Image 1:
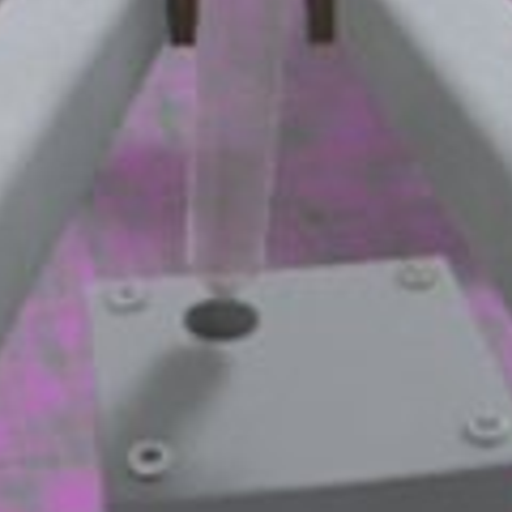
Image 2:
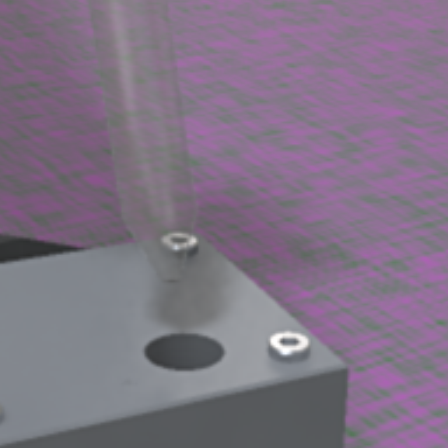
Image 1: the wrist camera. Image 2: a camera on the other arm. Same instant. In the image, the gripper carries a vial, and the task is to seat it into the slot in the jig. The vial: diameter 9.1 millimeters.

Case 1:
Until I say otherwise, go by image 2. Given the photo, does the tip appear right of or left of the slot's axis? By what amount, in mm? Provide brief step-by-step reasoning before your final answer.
Tip at (170, 281), slot at (184, 351)
Gap along the axis ≈ 7.3 mm
Pushed straight in, it lands at (171, 334)
Its miss has a component of 13.0 px left
Scale that way ≈ 8.11 px/mm
Offset = 13.0 / 8.11 = 1.6 mm
So: Left, 1.6 mm
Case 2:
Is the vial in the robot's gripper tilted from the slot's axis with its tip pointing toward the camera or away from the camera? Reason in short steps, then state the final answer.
If it were straight, the vial would be seen about 65° from end-on
It's seen about 84° from end-on
Its tail end leans 84 - 65 = 19° away from the camera, so its tip points toward the camera
So: Toward
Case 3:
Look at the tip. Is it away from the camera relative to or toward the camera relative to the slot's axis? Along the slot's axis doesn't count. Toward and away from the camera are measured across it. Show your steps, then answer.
Image 2: tip at (170, 281), slot at (184, 351)
Image 1: tip at (222, 294), slot at (220, 319)
Let g be the gap along the axis, d the offset away from image 2's camera, and s the offset to the right in image 2
s ≈ -1.6 mm
In image 2 it looks 8.6 mm out along the axis: 0.88 g + 0.47 d = 8.6
In image 1 it looks 3.1 mm out along the axis: 0.82 g - 0.55 d + 0.16 s = 3.1
Solving: g = 7.3 mm, d = 4.7 mm
So: Away
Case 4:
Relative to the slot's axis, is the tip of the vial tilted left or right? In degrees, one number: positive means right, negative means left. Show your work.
Tip at (170, 281)
20 mm back along its center line: (145, 114)
If it were straight, that would be at (168, 122)
The difference has a component of 23.5 px left
At about 8.65 px/mm, that's 23.5 / 8.65 = 2.7 mm
Its tail end leans asin(2.7 / 20) = 8° that way, so its tip points right
So: 8
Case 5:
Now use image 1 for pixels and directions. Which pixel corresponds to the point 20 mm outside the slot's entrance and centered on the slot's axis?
(220, 186)
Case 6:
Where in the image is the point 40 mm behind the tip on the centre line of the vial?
(237, 71)
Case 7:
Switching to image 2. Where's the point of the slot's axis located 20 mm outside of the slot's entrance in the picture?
(182, 197)
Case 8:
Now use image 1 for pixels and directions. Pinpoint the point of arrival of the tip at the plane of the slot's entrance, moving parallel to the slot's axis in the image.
(223, 341)
